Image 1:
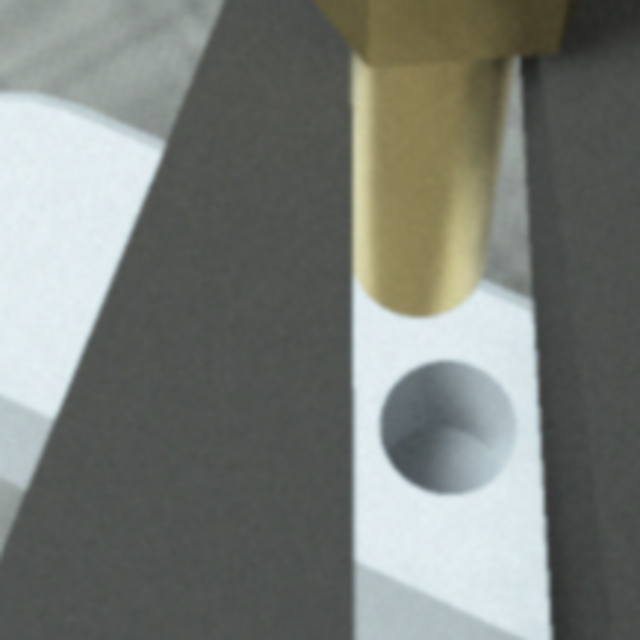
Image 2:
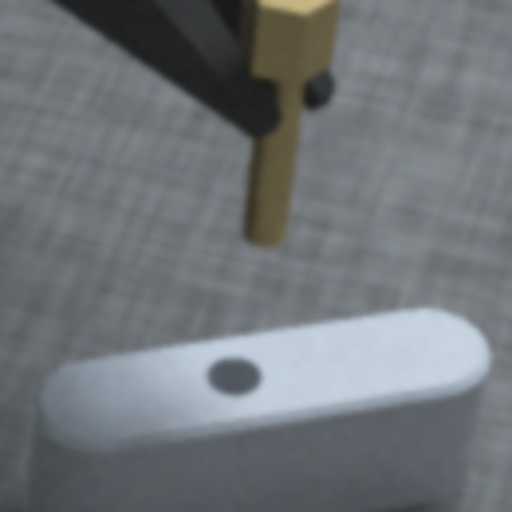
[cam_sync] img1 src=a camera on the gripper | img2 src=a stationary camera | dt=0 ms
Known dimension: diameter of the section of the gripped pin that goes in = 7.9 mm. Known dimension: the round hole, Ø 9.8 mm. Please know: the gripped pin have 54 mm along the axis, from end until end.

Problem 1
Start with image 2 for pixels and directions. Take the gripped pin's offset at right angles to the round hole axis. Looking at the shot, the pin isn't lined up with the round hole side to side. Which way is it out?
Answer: Right

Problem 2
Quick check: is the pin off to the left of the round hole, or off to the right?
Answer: It's off to the right.

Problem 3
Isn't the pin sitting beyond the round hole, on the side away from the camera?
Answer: Yes

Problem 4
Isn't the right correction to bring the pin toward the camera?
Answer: Yes
